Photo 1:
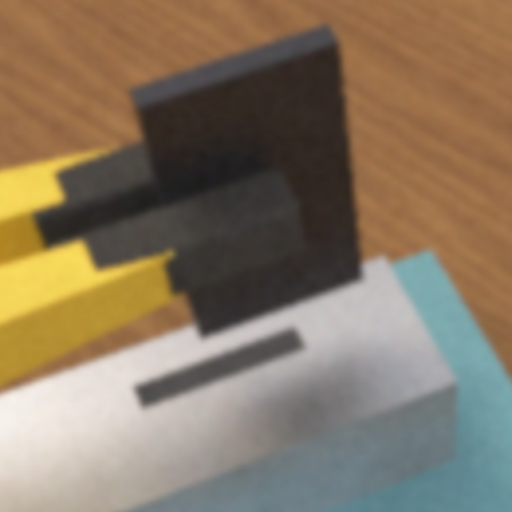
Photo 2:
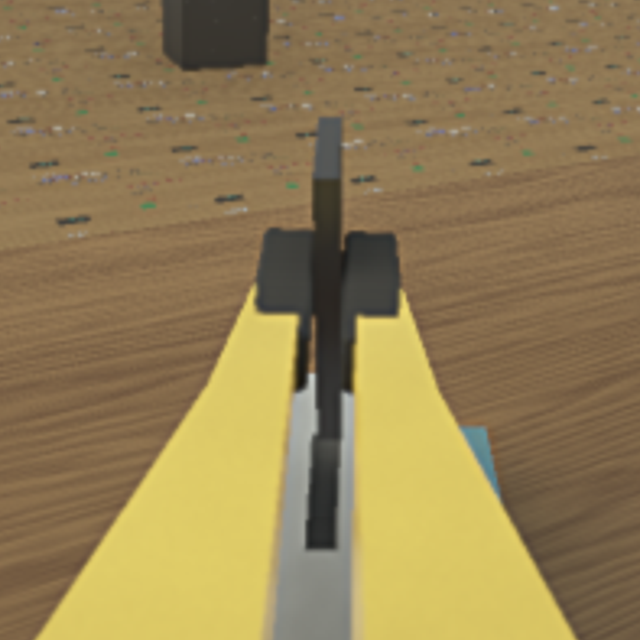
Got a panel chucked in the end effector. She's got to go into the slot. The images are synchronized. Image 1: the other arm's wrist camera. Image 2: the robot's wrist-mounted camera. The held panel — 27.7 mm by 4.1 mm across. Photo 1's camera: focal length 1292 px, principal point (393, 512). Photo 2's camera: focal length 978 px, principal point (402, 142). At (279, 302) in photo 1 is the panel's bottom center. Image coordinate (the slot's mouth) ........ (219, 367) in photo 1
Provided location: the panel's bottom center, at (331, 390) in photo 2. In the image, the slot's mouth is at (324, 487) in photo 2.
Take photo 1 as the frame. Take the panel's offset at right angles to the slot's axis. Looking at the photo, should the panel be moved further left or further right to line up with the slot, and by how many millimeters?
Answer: Further left, 11 mm
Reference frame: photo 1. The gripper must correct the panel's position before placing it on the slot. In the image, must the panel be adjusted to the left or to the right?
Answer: To the left
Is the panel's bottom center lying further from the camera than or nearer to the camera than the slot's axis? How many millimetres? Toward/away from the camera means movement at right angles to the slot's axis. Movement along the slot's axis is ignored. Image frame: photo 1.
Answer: Further, 2 mm
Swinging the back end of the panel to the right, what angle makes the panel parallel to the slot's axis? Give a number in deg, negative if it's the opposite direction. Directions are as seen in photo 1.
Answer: 1
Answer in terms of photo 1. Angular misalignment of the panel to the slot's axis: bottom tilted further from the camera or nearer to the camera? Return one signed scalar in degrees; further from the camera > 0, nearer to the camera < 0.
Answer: -3
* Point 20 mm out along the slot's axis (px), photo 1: (201, 288)
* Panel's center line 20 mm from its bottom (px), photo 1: (261, 209)
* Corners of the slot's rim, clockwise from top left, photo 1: (131, 386), (295, 325), (307, 348), (141, 410)
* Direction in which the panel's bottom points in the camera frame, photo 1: [0.05, 0.53, 0.84]
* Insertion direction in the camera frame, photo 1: [0.03, 0.50, 0.87]
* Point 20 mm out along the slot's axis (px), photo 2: (328, 385)
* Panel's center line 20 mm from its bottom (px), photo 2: (329, 288)
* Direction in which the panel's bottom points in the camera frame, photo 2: [-0.02, 0.94, 0.34]
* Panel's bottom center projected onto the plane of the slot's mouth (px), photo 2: (328, 444)
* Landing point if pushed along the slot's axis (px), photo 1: (286, 345)
